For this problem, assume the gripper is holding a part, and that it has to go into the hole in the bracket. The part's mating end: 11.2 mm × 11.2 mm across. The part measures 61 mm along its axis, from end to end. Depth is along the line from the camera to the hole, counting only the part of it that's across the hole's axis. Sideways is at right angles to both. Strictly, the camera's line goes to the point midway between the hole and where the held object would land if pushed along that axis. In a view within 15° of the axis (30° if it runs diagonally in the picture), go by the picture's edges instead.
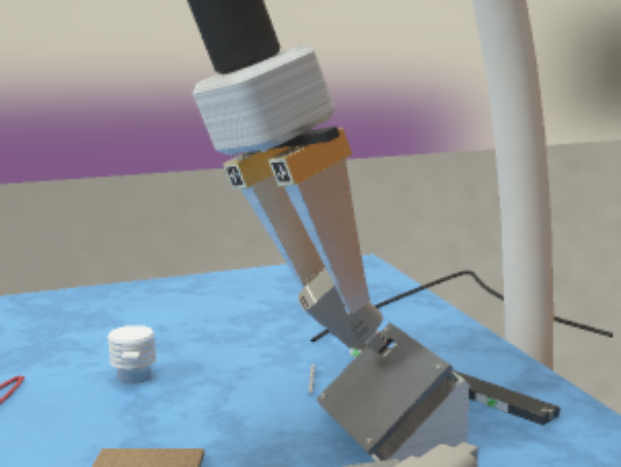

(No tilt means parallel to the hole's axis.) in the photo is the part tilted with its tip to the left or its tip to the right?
right
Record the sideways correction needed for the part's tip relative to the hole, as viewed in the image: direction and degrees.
Left, 2°
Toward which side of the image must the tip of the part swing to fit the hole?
Left
